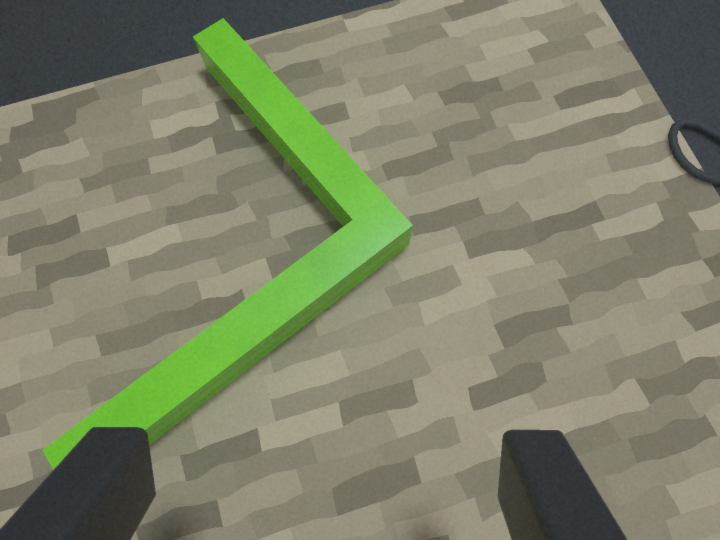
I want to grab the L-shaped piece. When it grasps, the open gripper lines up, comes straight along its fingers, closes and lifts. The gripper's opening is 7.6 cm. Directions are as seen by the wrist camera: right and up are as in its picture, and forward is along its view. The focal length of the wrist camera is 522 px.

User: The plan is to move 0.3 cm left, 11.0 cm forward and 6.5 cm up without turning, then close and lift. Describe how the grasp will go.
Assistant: It's held firmly, and lifts cleanly.

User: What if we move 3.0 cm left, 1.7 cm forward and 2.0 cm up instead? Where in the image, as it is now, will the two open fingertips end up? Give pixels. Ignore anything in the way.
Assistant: [62, 358] and [361, 359]

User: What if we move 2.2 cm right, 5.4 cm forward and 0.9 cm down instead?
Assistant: [285, 430] and [521, 432]

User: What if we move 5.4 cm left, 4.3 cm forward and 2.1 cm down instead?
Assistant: [30, 480] and [280, 482]
